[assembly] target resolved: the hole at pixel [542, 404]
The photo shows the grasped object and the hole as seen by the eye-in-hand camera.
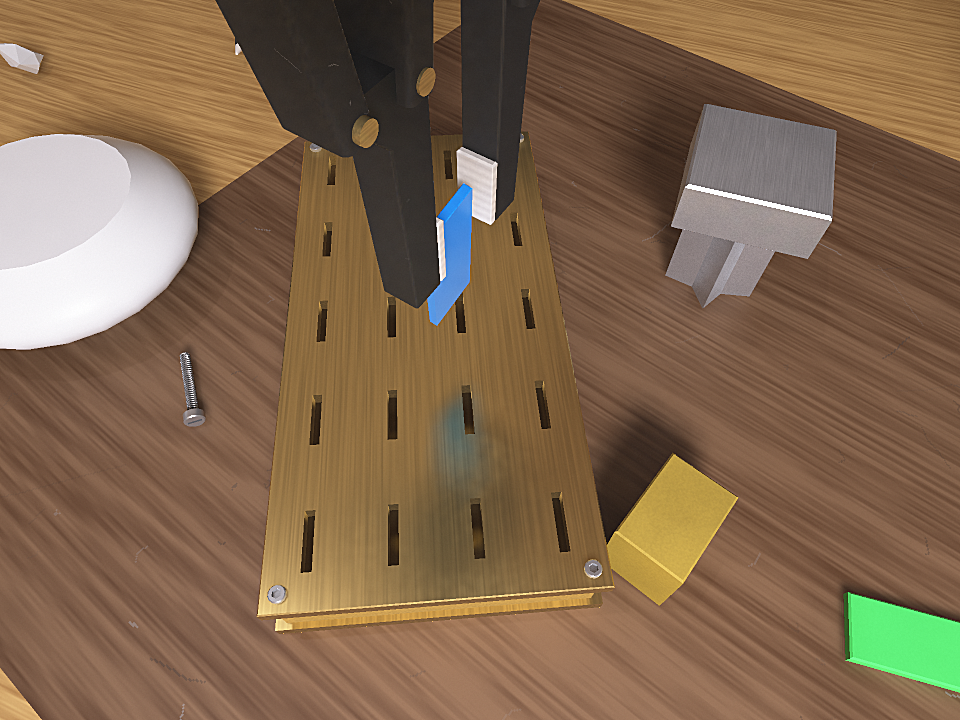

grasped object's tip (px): [450, 301]
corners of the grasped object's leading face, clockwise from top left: [462, 277], [469, 282], [437, 326], [429, 321]
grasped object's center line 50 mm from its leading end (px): [446, 216]
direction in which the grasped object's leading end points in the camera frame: [-0.03, 0.33, 0.94]
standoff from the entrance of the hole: 31.6 mm
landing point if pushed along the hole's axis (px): [452, 356]
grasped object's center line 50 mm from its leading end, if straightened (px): [443, 177]
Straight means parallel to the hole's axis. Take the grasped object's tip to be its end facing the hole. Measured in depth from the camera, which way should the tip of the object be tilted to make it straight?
Toward the camera
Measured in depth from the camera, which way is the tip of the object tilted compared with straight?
Away from the camera
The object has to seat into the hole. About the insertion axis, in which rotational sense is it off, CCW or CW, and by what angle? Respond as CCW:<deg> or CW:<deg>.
CW:38
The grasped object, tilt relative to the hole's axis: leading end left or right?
left
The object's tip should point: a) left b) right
b
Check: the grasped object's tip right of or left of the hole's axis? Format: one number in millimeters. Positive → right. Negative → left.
-32.1
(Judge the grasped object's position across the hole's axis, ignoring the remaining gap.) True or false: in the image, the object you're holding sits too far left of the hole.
True
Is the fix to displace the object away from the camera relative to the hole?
No
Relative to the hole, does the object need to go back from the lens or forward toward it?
Forward toward the lens, 17.1 mm.
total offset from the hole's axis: 36.4 mm
